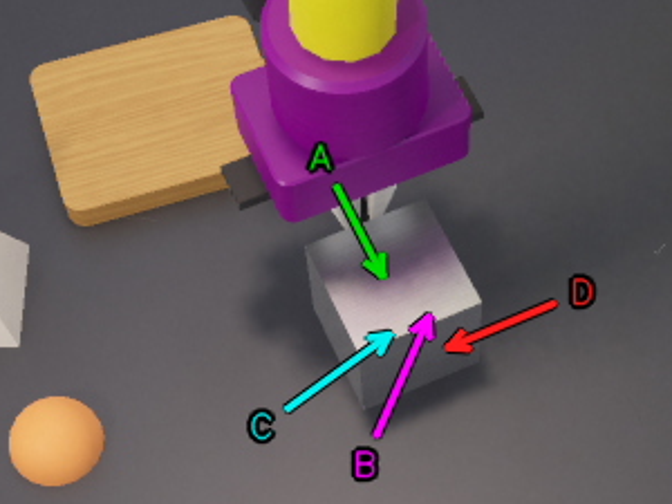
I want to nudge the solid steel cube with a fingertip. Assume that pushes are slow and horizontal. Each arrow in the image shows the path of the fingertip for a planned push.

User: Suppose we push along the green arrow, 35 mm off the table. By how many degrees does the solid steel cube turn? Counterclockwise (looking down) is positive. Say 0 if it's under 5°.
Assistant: 0
